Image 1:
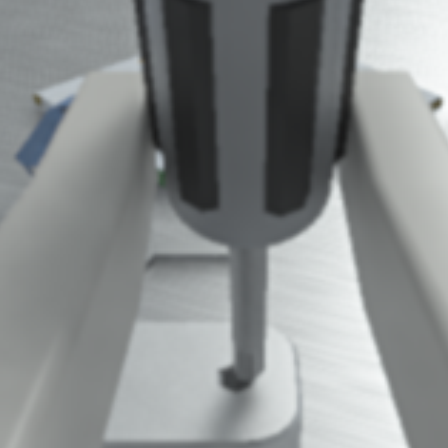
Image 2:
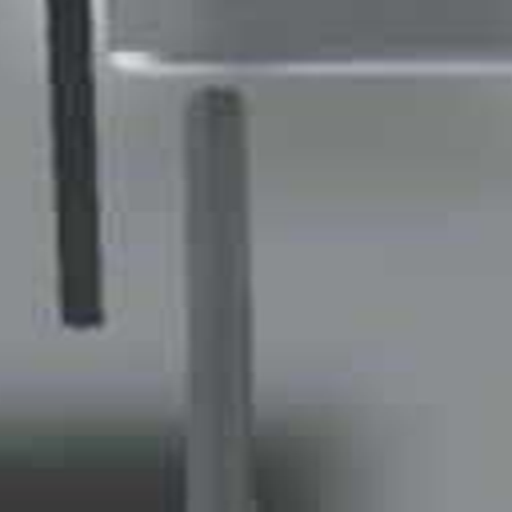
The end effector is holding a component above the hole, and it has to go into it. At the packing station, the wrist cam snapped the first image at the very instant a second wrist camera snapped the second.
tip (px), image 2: (216, 98)
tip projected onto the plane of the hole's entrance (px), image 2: (216, 69)
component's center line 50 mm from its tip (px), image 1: (248, 179)
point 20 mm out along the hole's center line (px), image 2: (240, 333)
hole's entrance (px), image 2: (242, 69)
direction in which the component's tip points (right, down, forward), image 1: [0.01, 0.65, 0.76]

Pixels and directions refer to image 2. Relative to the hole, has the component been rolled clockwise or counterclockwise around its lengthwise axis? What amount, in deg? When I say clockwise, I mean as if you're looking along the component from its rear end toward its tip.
Hard to tell from this view: somewhere between 3° clockwise and 26° counterclockwise. I'd look again from closer, or from another side.

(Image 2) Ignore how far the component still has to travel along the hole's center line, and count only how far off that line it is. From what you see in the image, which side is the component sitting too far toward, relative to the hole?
The left

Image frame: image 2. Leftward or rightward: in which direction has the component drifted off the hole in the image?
Leftward
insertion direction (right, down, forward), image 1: [0.00, 0.89, 0.46]
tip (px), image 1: (248, 368)
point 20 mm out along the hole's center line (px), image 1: (235, 276)
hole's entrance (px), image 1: (236, 377)

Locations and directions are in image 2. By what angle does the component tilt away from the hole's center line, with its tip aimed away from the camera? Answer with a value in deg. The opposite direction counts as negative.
22

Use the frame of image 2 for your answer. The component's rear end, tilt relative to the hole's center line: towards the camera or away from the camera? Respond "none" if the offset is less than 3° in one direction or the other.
towards
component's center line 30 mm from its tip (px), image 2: (220, 481)
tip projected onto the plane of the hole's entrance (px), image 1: (248, 377)

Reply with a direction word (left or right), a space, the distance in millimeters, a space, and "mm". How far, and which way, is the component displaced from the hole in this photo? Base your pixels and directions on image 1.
right 2.0 mm

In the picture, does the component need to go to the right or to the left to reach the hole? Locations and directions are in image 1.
It needs to go to the left.
